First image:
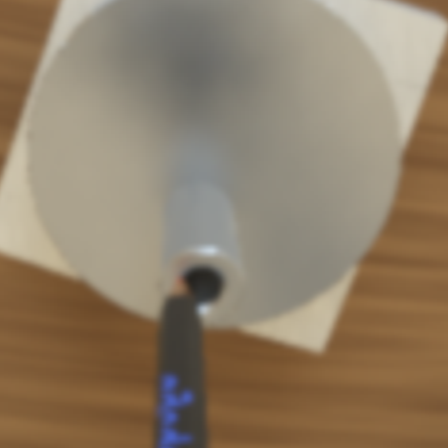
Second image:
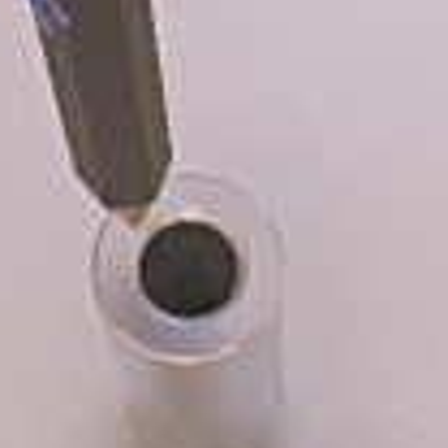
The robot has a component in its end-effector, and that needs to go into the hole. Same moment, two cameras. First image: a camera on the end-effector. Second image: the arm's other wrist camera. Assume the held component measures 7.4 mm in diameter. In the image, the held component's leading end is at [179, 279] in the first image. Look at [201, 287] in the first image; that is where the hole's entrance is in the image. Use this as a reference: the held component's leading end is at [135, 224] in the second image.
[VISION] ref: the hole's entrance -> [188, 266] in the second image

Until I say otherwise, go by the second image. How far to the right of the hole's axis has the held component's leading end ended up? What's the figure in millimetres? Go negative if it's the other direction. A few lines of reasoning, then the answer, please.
Leading end at [135, 224], hole at [188, 266]
Gap along the axis ≈ 2.7 mm
Pushed straight in, it lands at [137, 233]
Its miss has a component of 44.1 px to the left
Scale that way ≈ 12.3 px/mm
Offset = 44.1 / 12.3 = 3.6 mm
Answer: -3.6
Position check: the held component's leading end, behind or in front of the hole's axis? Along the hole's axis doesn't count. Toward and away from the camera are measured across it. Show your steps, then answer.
The second image: leading end at [135, 224], hole at [188, 266]
The first image: leading end at [179, 279], hole at [201, 287]
Let g be the gap along the axis, d the offset away from the second image's camera, and s the offset to the right in the second image
s ≈ -3.6 mm
In the second image it looks 3.9 mm out along the axis: 0.27 g + 0.96 d + 0.03 s = 3.9
In the first image it looks -1.7 mm out along the axis: 0.37 g - 0.92 d - 0.11 s = -1.7
Solving: g = 2.8 mm, d = 3.4 mm
Answer: Behind
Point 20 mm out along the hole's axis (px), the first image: [204, 330]
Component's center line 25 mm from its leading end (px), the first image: [180, 334]
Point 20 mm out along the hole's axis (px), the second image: [177, 193]
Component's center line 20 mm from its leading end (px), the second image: [120, 145]
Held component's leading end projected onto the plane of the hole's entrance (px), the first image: [179, 274]
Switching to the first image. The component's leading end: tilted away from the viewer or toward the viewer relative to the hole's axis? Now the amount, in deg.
0°
